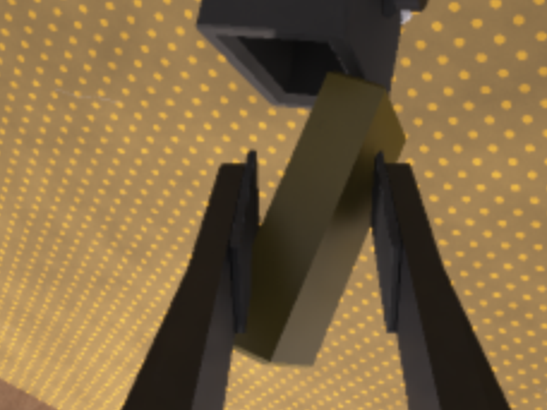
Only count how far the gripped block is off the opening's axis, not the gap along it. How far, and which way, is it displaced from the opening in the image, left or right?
13 mm right

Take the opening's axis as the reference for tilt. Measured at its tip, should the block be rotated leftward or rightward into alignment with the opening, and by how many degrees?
Leftward, 12.4°

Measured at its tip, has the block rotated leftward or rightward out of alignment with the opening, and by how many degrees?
Rightward, 12.4°
